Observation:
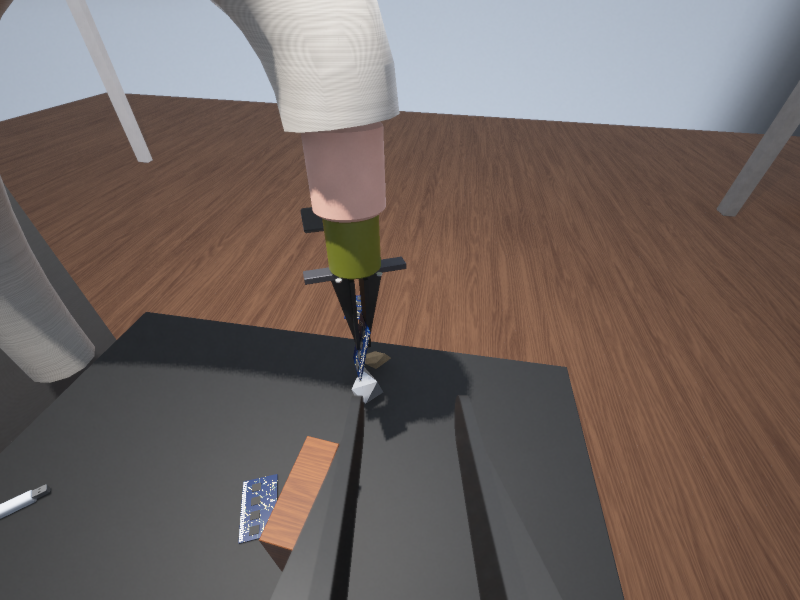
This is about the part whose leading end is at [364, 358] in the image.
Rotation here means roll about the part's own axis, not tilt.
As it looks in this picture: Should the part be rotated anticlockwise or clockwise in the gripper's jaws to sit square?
anticlockwise
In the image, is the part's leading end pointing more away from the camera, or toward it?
toward
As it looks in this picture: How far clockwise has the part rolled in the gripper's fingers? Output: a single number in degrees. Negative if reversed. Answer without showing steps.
12
